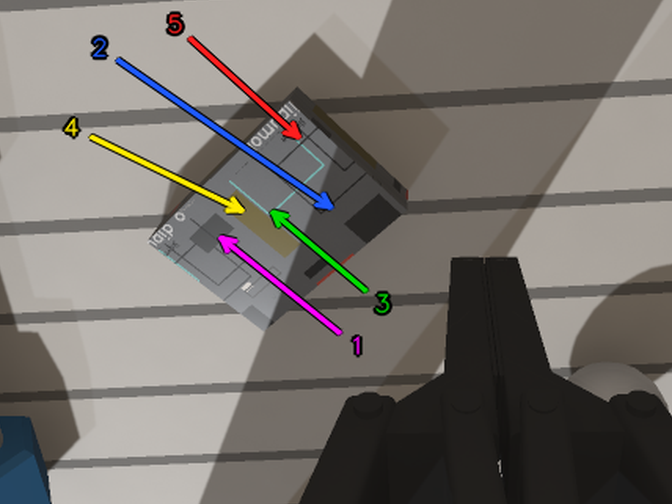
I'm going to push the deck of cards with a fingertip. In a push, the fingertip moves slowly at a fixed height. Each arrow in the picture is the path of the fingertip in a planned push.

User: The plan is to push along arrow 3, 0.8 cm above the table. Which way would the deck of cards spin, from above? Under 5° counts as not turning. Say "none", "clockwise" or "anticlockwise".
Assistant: none
